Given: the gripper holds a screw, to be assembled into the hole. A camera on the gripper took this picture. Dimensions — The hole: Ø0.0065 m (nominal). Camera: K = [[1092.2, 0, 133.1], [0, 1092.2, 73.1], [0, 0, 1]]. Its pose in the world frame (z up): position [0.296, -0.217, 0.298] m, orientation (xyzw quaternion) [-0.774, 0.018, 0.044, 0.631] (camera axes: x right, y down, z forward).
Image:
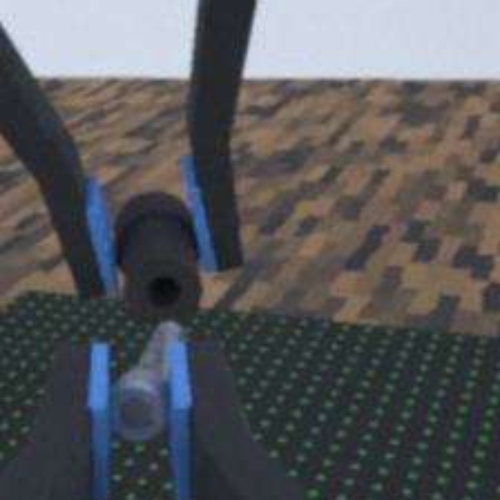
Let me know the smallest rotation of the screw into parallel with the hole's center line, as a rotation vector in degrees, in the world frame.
[7, 0, 12]
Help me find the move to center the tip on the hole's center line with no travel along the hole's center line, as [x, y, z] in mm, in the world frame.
[-0.1, -0.1, 3.1]
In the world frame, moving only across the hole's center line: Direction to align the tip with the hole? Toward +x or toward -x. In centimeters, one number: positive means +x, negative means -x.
-0.01
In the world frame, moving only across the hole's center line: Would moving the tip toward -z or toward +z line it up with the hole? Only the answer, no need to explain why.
+z
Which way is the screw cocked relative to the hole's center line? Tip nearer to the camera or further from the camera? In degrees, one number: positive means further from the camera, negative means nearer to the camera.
8
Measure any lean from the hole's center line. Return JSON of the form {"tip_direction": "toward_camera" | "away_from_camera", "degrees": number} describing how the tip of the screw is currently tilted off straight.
{"tip_direction": "away_from_camera", "degrees": 8}
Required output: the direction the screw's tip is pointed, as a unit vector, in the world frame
[0.15, 0.98, -0.11]
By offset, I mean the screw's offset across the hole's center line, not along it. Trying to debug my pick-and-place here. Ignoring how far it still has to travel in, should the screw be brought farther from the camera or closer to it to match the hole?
Closer
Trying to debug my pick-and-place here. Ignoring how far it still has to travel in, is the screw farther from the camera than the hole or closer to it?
Farther
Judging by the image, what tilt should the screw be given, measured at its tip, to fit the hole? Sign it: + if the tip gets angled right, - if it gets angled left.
-11°
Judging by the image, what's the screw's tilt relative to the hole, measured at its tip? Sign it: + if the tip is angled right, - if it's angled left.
11°
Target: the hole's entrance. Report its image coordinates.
[163, 292]
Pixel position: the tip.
[169, 337]
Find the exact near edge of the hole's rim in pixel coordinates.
[161, 276]
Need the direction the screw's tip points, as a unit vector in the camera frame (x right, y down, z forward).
[0.18, -0.11, 0.98]
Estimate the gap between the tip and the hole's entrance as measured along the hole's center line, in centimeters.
1.22
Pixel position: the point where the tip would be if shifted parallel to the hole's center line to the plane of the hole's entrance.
[165, 307]
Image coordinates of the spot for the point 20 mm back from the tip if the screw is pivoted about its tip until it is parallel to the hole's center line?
[178, 395]
